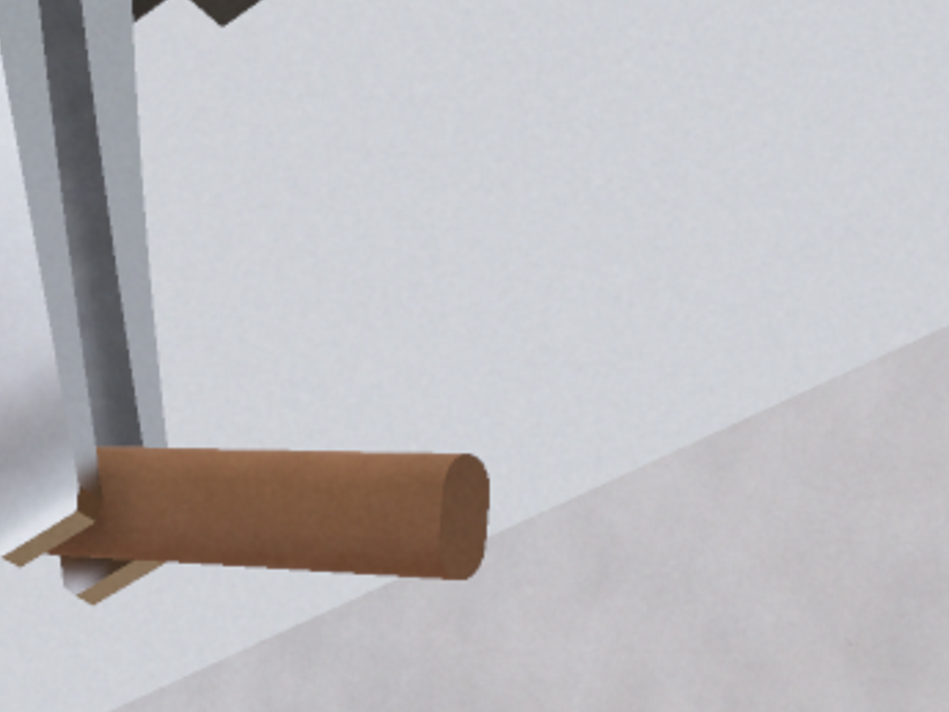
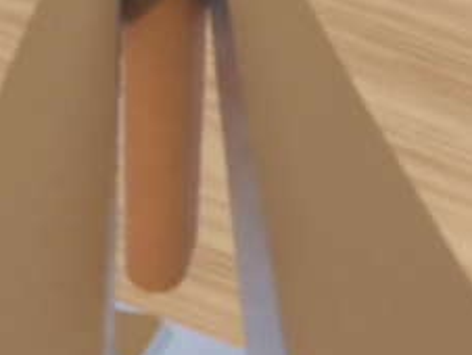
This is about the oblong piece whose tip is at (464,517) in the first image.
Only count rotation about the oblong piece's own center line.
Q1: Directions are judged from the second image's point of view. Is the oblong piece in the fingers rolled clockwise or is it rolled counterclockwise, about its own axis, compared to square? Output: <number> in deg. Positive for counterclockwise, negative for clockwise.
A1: -16
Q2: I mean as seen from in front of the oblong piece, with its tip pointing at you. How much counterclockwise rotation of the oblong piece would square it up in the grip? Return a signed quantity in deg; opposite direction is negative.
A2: -16
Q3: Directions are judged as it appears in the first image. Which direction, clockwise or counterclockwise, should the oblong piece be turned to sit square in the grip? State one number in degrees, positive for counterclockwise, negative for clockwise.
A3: -16
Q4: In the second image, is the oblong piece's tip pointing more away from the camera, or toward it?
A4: Away
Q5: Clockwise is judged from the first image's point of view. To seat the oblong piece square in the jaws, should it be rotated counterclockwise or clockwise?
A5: Clockwise
